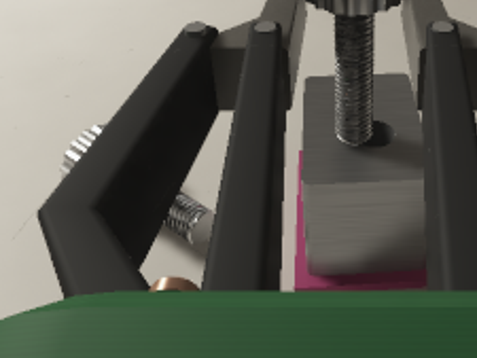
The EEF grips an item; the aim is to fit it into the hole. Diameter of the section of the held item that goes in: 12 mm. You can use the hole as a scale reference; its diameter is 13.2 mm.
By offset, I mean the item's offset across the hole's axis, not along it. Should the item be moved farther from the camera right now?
Yes

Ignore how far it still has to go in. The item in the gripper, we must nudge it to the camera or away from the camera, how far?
Away from the camera, 2.2 mm.

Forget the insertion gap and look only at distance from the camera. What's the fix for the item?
Move it away from the camera.

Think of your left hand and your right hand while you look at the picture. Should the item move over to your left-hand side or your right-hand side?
It should move over to the right-hand side.

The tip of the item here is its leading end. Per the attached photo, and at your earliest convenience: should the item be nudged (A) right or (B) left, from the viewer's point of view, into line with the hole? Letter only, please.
A
